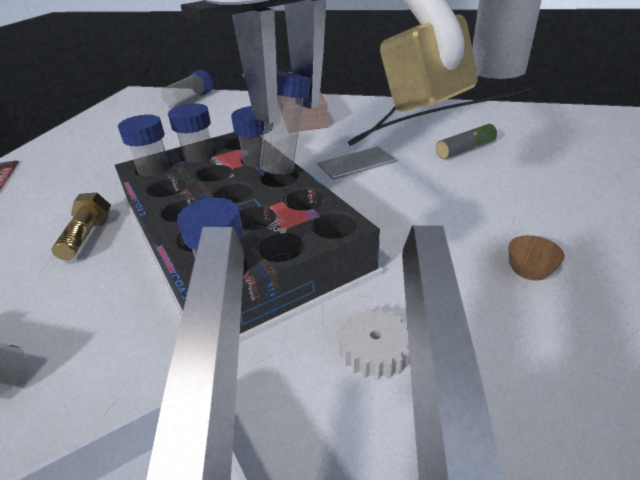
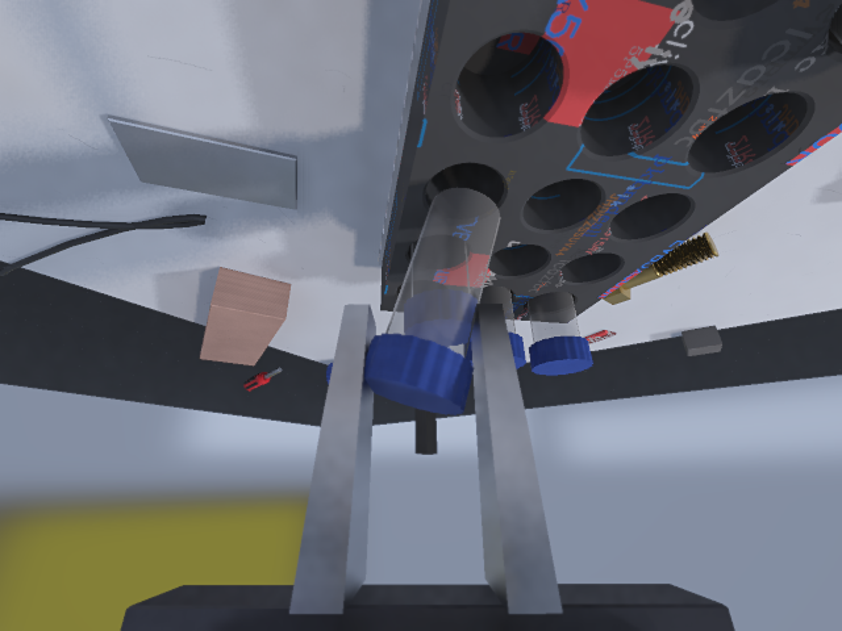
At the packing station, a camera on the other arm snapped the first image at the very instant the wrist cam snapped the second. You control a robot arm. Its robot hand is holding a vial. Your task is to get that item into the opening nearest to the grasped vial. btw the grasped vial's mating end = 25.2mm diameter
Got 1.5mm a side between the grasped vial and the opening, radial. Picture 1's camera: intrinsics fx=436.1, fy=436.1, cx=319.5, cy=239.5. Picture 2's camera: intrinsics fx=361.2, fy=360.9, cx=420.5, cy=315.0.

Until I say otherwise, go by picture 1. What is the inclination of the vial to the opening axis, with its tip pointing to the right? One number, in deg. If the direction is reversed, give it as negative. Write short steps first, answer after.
Tip at (276, 170)
50 mm back along its center line: (284, 102)
If it were straight, that would be at (268, 105)
The difference has a component of 17.1 px to the right
At about 1.43 px/mm, that's 17.1 / 1.43 = 12.0 mm
Its tail end leans asin(12.0 / 50) = 14° that way, so its tip points to the left
Answer: -14
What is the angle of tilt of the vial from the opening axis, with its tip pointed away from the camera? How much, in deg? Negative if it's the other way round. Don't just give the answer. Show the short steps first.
If it were straight, the vial would be seen about 62° from end-on
It's seen about 73° from end-on
Its tail end leans 73 - 62 = 11° further from the camera, so its tip points nearer to the camera
Answer: -11
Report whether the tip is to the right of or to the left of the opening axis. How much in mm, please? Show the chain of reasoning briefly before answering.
Tip at (276, 170), opening at (279, 176)
Gap along the axis ≈ 5.0 mm
Pushed straight in, it lands at (277, 175)
Its miss has a component of 2.4 px to the left
Scale that way ≈ 1.31 px/mm
Offset = 2.4 / 1.31 = 1.8 mm
Answer: Left, 1.8 mm
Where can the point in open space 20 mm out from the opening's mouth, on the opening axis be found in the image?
(276, 152)
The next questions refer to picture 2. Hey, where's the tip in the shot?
(465, 212)
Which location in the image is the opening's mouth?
(464, 196)
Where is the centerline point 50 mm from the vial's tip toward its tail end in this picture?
(427, 337)
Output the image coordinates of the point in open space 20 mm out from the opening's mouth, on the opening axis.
(468, 242)
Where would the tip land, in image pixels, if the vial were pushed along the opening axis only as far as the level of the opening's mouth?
(464, 201)
